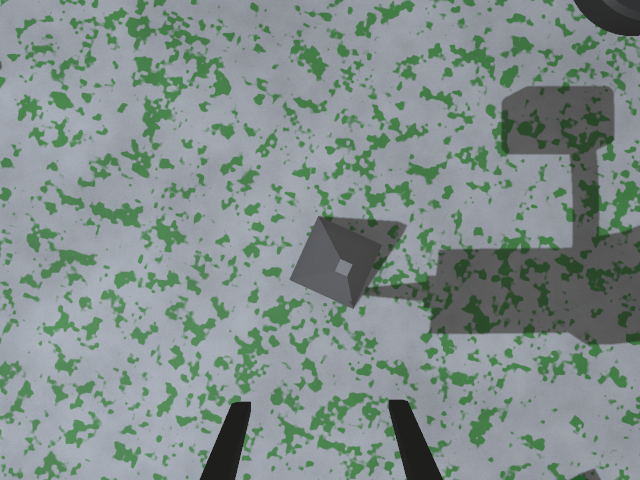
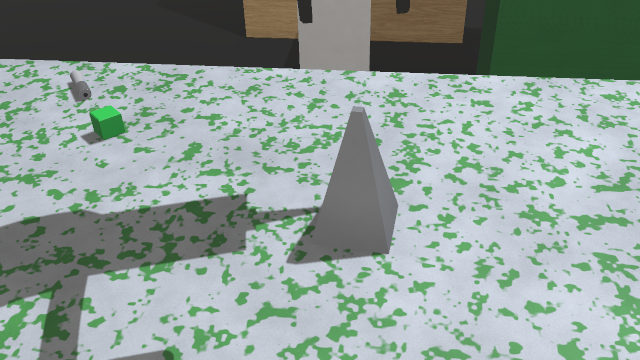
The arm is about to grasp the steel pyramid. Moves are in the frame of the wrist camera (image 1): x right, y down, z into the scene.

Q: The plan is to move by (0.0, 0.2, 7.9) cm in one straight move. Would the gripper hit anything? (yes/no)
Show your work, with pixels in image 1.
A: Path of the gripper's tip: (319, 404) to (319, 350)
Height above the table: 11.6 cm to 3.7 cm
Nothing is in the way.
Answer: no
